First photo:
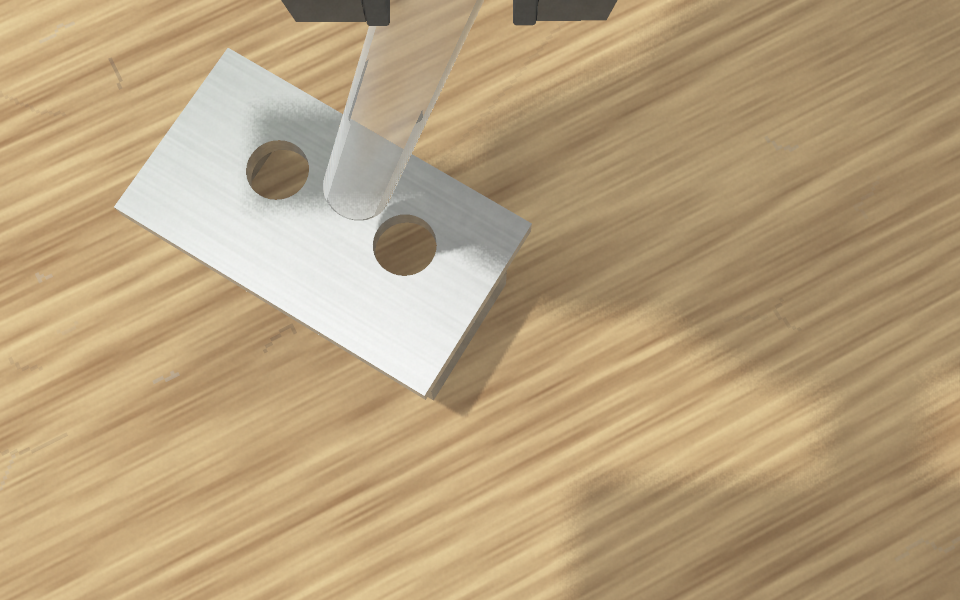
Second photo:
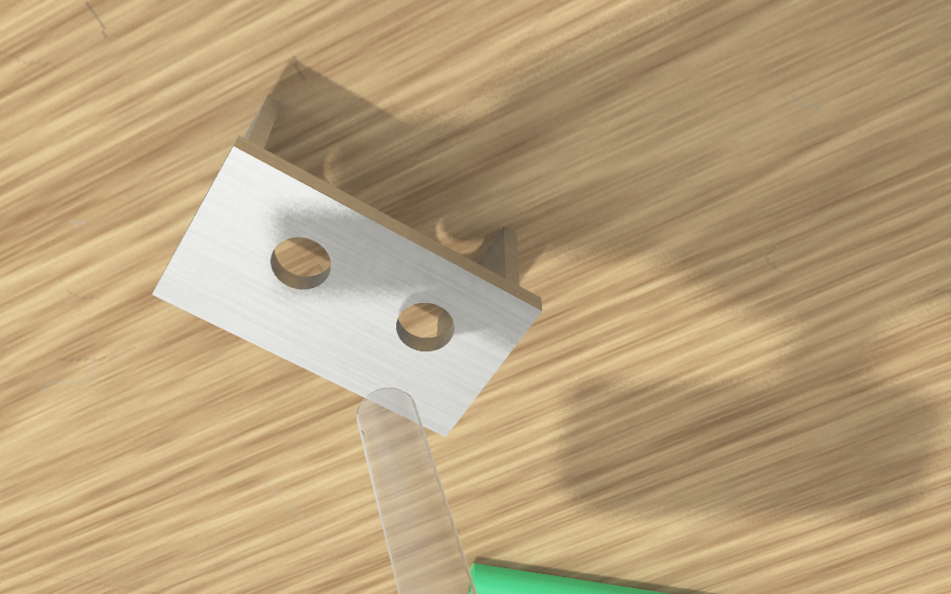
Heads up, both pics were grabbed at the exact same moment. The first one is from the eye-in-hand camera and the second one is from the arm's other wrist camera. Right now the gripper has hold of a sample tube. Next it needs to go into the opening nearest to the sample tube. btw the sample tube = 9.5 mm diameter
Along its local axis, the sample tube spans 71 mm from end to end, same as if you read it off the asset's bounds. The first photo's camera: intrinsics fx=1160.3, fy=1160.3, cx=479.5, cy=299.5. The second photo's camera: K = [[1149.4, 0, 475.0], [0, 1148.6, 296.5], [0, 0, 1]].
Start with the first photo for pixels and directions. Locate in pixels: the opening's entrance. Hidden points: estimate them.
(404, 244)

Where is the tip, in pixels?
(356, 190)

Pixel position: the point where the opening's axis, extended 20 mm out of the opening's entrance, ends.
(395, 205)

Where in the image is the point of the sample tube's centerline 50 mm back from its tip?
(422, 16)

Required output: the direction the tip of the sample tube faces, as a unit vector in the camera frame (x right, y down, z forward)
[-0.23, 0.25, 0.94]

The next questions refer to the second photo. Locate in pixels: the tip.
(385, 410)

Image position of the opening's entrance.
(425, 327)

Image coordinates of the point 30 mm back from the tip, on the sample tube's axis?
(421, 538)

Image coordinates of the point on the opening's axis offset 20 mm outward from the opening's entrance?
(420, 395)

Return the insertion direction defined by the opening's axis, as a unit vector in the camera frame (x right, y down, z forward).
[0.00, -0.52, 0.85]

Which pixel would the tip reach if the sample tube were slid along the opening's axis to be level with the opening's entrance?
(395, 324)

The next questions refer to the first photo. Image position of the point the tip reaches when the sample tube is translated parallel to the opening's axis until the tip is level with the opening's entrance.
(372, 240)

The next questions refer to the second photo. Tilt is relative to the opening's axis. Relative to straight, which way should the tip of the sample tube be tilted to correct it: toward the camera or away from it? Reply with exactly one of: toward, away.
toward

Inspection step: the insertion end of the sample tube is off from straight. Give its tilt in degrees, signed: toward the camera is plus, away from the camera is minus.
-2.9°

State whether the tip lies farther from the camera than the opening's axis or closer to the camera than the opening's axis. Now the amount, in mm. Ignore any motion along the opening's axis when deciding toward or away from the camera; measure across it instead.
closer, 0.1 mm

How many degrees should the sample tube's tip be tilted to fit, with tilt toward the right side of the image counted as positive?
13.1°

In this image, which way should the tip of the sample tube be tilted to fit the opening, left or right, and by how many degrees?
Right, 13.1 degrees

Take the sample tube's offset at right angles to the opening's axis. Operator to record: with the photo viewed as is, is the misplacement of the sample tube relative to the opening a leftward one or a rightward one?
Leftward
